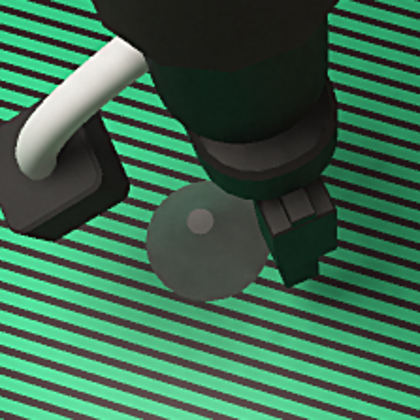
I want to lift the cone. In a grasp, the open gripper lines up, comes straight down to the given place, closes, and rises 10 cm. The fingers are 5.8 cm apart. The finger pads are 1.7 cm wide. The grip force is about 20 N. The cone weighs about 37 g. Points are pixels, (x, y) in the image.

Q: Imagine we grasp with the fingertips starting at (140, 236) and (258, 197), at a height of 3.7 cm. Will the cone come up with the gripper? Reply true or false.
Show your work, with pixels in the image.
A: Way in: clear.
Between the pads: nothing. They close 0.5 cm short of it.
Answer: false
